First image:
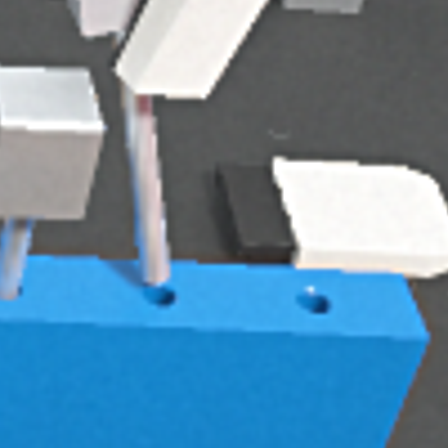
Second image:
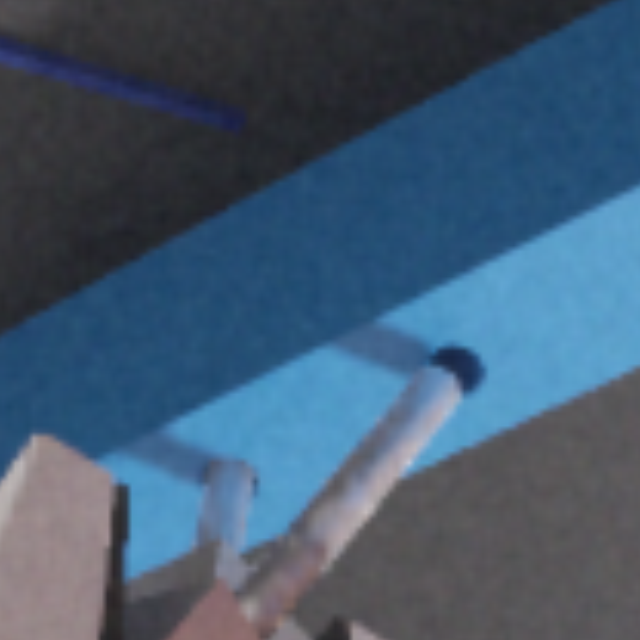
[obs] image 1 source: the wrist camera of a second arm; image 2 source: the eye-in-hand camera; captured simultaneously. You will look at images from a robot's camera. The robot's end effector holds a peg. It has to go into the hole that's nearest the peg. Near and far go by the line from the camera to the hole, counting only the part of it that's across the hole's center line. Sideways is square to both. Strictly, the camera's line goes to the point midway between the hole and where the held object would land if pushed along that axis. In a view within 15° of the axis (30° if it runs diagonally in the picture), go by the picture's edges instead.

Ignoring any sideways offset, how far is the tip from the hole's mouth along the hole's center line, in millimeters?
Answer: 3.0 mm
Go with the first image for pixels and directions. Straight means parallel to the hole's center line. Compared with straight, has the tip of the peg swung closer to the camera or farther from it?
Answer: closer
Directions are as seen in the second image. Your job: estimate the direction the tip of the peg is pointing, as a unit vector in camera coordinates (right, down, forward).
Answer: [0.48, -0.52, 0.71]
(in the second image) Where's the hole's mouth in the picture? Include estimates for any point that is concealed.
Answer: (453, 372)
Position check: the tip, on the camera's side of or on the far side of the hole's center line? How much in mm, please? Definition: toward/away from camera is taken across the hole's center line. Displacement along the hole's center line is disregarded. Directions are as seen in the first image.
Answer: Far side, 0.5 mm
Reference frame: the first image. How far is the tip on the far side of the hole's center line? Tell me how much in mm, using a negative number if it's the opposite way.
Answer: 0.5
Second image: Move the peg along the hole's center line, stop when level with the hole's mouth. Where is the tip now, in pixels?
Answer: (438, 370)
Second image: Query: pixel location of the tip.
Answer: (436, 388)
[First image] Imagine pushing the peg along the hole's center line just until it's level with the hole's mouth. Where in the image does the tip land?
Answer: (151, 290)
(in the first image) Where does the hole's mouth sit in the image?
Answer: (159, 294)
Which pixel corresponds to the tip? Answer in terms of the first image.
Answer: (155, 277)
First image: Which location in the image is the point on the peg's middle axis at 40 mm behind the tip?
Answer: (131, 55)
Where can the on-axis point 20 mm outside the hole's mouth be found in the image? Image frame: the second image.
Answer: (445, 505)
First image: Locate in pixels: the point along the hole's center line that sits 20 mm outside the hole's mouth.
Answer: (186, 201)
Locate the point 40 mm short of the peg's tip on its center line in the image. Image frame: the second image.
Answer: (242, 626)
